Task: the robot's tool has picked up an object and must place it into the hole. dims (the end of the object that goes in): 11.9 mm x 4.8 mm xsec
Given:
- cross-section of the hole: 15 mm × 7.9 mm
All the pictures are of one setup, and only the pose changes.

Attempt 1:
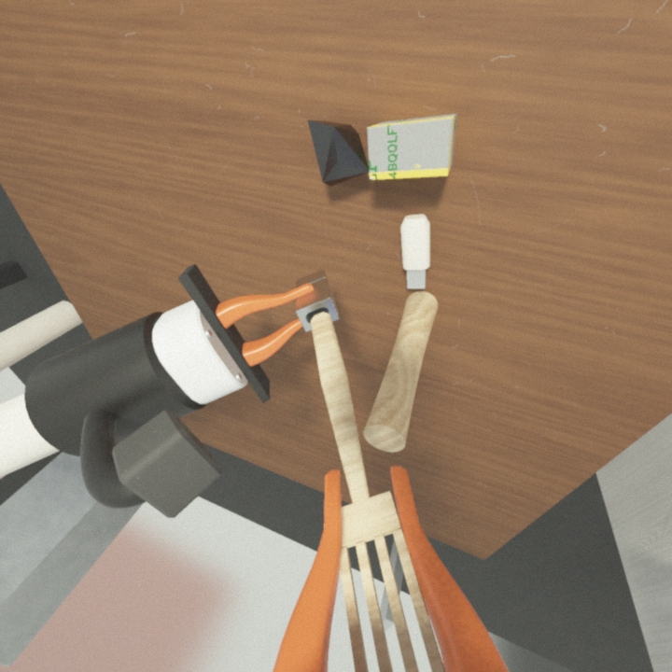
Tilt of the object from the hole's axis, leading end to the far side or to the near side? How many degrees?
Near side, 7°

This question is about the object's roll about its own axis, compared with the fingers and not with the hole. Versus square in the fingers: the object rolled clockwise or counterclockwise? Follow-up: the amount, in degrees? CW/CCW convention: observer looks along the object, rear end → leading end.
Counterclockwise, 15°

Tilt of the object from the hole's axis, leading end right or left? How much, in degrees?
Left, 2°

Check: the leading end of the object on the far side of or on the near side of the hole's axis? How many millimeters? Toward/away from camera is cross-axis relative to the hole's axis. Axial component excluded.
Near side, 3.0 mm

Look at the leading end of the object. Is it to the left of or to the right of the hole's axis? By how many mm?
Right, 1.2 mm

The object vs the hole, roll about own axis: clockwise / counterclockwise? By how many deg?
Clockwise, 1°

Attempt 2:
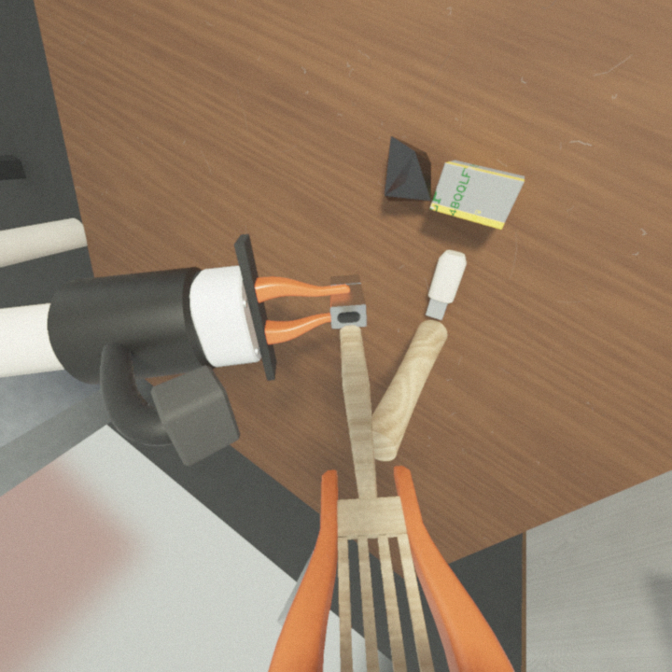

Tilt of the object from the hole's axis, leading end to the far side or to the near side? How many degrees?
0°

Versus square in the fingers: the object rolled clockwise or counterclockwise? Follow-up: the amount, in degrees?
0°

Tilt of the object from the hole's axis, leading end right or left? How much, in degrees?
0°

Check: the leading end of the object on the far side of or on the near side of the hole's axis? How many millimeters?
0.0 mm

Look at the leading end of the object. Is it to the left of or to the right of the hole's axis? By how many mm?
0.0 mm

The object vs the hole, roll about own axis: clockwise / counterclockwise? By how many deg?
0°

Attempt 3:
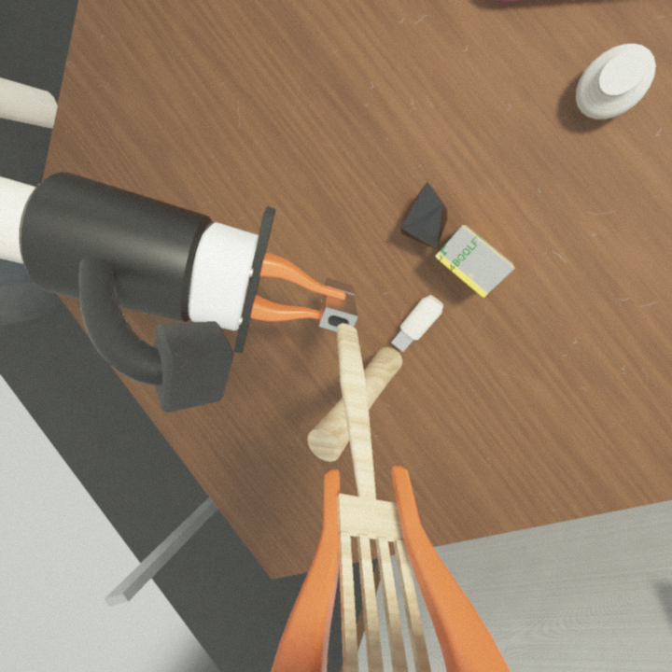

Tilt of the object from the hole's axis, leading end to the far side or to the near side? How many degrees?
Near side, 1°

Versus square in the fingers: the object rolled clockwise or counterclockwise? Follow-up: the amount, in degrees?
Clockwise, 23°

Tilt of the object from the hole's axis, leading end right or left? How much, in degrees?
Left, 1°

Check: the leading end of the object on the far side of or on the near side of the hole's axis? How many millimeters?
Near side, 8.4 mm

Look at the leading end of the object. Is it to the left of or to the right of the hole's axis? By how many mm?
Right, 4.8 mm

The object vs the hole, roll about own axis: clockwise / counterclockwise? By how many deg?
Counterclockwise, 1°

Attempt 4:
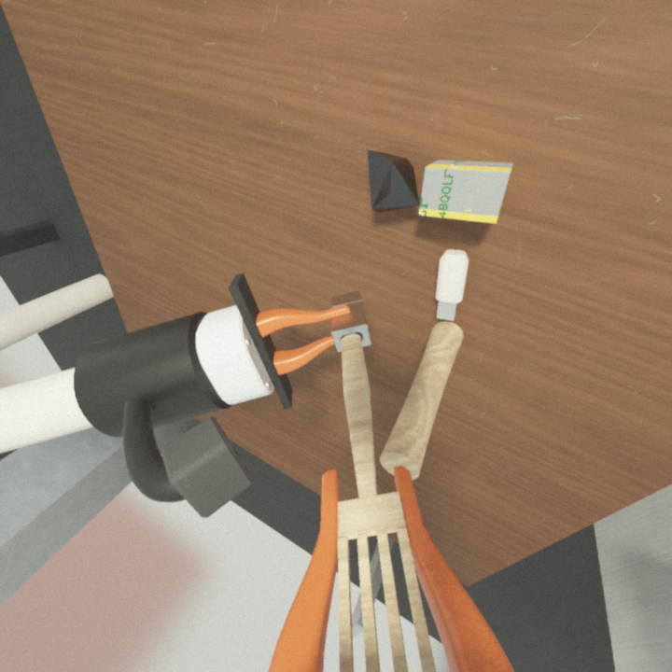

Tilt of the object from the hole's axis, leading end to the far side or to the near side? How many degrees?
Far side, 3°

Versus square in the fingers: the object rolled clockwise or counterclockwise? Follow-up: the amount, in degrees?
Counterclockwise, 10°

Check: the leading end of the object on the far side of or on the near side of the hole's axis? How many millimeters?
Near side, 4.9 mm

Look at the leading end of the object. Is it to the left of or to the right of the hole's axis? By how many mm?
Left, 0.5 mm

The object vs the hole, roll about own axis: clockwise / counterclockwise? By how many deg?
0°

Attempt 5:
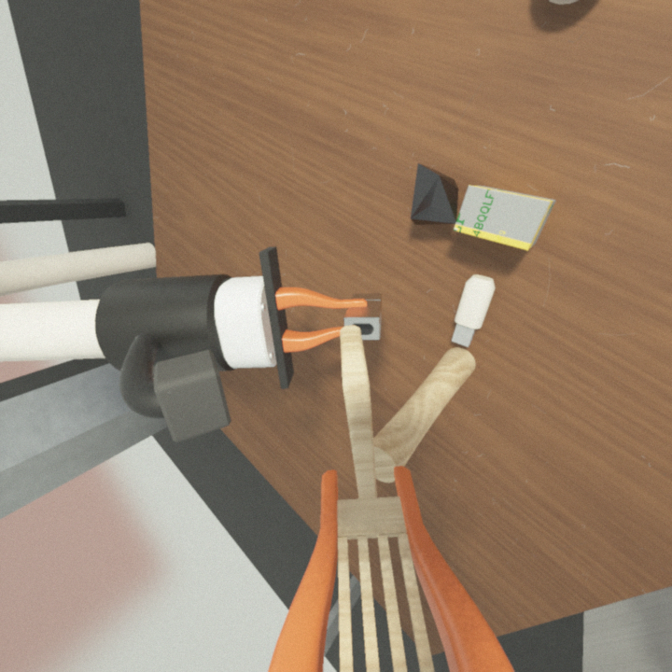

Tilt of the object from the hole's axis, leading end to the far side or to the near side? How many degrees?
Near side, 5°

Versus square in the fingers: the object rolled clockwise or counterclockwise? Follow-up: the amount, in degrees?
0°

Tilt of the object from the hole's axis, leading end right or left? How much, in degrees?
Left, 11°

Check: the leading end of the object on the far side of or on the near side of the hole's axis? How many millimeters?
Near side, 4.0 mm

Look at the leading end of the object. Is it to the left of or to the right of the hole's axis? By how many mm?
Left, 7.3 mm

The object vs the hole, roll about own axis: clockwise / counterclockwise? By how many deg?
0°

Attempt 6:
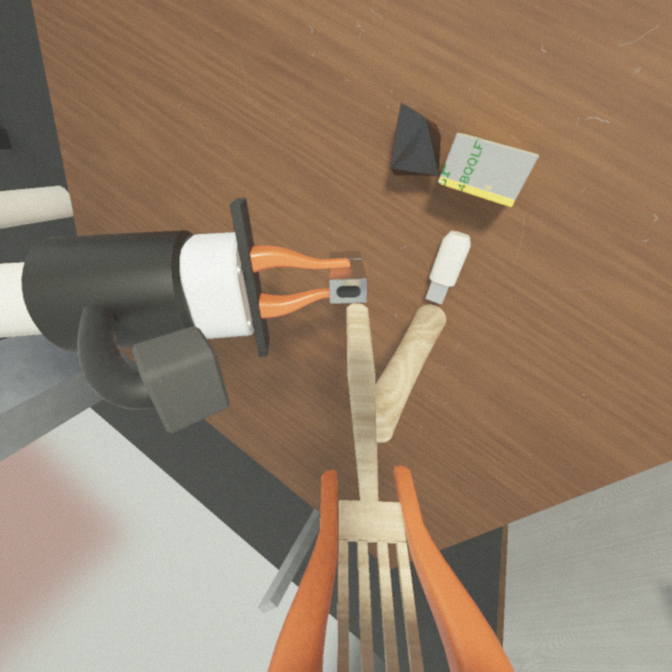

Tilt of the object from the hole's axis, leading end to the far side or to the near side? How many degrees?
Near side, 7°

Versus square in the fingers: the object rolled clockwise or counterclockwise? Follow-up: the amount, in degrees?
Clockwise, 8°

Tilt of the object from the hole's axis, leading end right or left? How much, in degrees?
Right, 3°

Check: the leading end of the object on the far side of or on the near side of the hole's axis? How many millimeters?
Far side, 3.3 mm

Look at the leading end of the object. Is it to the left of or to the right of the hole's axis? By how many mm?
Right, 3.8 mm

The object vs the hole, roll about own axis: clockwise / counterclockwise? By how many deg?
Clockwise, 5°

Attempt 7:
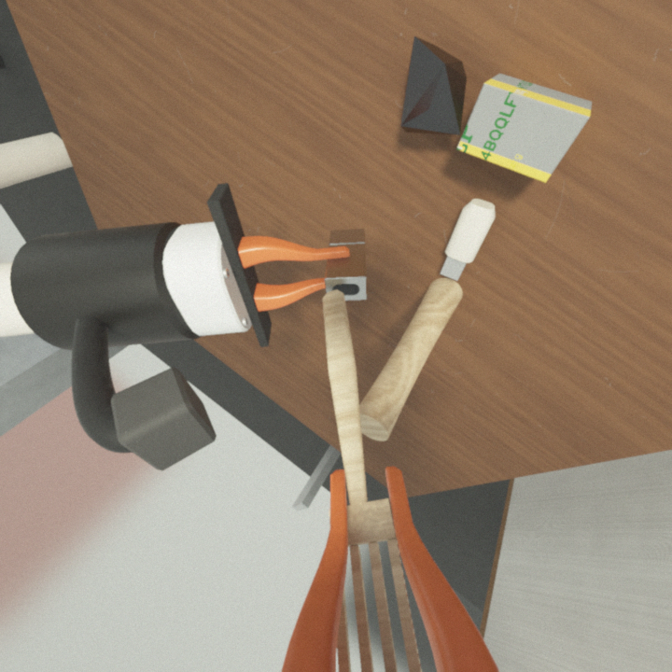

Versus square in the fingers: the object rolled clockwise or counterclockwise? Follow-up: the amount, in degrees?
Counterclockwise, 12°

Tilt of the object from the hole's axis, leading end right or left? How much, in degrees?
Left, 7°

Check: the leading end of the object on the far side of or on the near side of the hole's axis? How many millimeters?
Far side, 0.7 mm

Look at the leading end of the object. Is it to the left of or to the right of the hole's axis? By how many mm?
Left, 7.1 mm

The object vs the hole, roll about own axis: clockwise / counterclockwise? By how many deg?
Counterclockwise, 11°

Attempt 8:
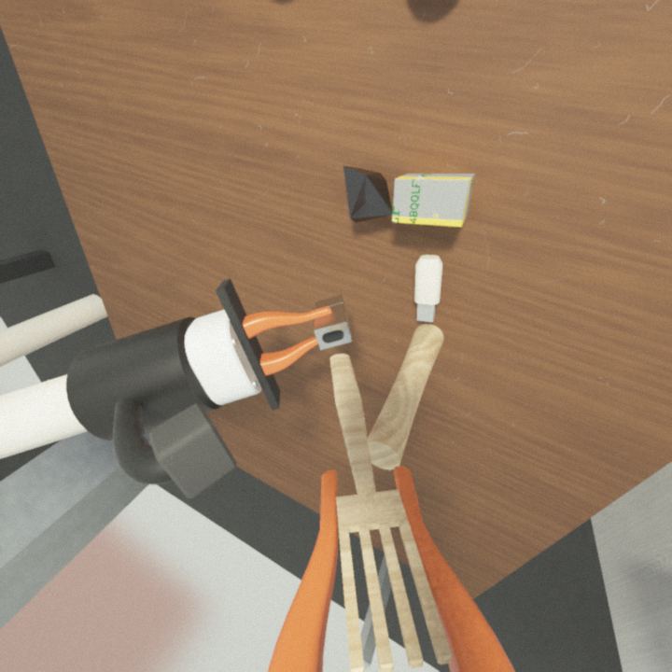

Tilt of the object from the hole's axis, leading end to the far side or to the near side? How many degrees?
Far side, 7°

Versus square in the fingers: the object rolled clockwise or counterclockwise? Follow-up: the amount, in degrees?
0°

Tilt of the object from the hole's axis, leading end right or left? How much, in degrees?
Left, 2°

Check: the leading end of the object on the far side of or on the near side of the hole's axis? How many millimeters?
Far side, 5.1 mm

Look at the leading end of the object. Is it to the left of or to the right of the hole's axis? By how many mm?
Right, 3.1 mm

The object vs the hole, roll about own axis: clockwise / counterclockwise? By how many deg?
Clockwise, 11°
